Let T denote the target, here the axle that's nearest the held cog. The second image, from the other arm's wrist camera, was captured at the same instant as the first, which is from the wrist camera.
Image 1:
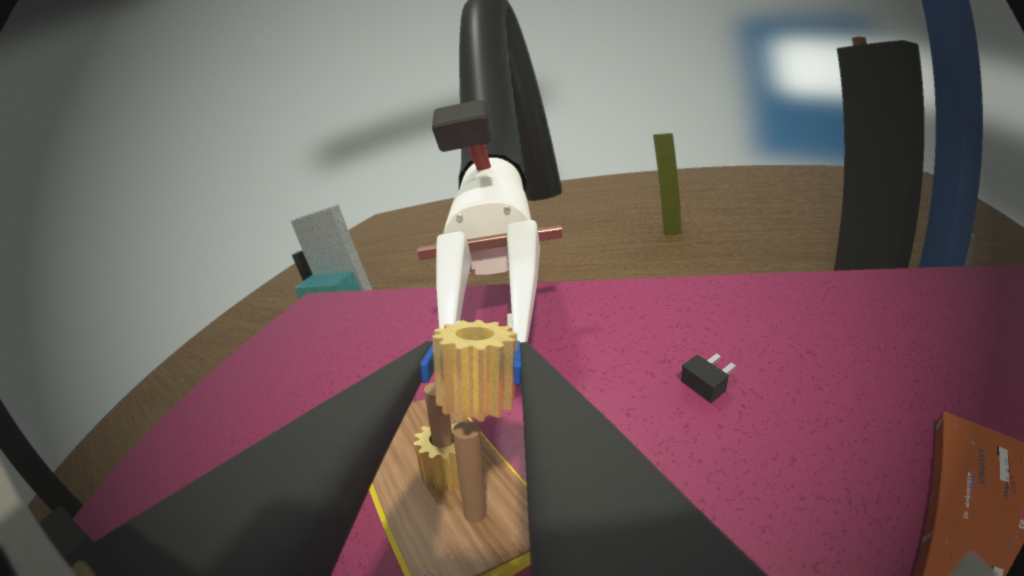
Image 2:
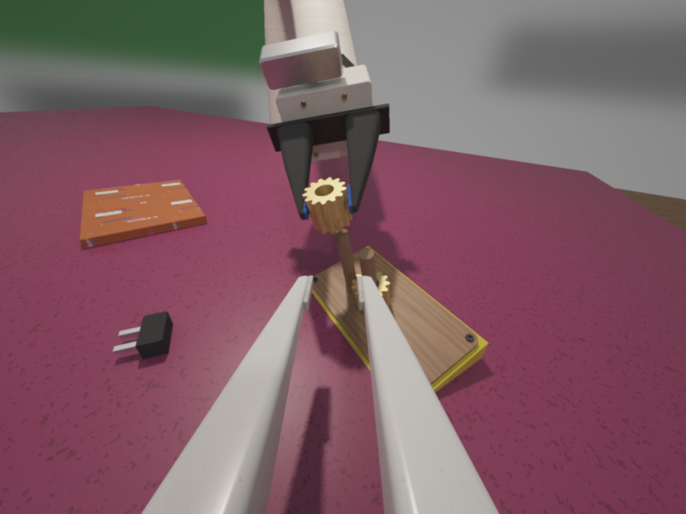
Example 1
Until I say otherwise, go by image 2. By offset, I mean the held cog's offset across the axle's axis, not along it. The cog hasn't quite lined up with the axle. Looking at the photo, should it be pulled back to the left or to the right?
It should be pulled back to the right.

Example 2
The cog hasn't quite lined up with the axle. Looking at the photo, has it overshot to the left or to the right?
It has overshot to the left.

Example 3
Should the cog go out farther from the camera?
Yes

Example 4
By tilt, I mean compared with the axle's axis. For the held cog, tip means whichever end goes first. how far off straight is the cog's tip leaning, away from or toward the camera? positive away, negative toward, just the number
+5°

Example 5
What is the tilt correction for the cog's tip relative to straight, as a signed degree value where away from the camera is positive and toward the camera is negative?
-5°

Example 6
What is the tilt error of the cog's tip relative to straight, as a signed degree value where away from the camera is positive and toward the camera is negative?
+5°

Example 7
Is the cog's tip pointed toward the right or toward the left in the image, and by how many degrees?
Toward the right, 2°

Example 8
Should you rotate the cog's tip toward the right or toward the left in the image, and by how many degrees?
Toward the left, 2°

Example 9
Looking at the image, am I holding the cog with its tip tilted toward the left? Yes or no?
No
